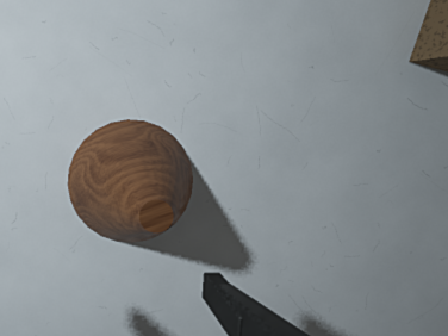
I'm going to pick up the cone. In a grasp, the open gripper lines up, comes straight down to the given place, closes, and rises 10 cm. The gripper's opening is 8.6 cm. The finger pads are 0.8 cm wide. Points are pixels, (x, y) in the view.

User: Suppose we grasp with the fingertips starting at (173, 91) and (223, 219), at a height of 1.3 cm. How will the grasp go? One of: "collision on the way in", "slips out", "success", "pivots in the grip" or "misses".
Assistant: misses
